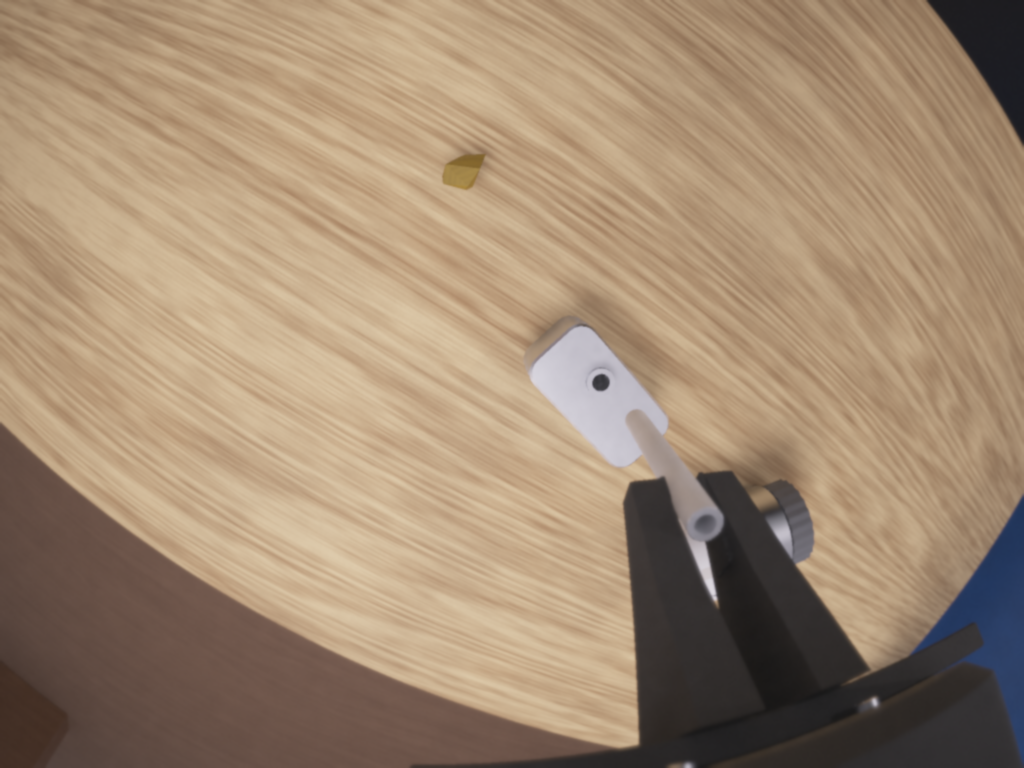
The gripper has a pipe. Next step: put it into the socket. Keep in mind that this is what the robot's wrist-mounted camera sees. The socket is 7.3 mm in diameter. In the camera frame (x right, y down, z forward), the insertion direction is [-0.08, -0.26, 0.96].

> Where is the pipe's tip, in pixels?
[636, 420]
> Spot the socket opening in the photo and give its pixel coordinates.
[601, 382]
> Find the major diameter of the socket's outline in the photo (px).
19 px
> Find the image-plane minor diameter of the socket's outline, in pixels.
17 px
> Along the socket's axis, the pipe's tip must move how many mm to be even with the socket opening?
44.6 mm
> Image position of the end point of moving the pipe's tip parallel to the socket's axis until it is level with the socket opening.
[601, 382]
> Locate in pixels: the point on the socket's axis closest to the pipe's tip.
[636, 420]
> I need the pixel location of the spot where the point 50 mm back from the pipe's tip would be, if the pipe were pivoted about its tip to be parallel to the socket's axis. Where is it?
[703, 494]
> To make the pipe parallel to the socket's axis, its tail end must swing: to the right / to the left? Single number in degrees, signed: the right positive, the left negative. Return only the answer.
7
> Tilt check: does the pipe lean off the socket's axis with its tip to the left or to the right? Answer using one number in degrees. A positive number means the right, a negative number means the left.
7
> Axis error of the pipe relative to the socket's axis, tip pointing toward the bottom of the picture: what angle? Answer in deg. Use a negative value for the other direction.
3
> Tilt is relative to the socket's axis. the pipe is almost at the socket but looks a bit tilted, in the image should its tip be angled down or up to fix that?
its tip should be angled up.
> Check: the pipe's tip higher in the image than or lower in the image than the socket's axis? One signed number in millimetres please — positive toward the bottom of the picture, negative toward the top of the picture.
-0.1
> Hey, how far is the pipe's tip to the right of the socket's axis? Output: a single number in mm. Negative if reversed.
0.0
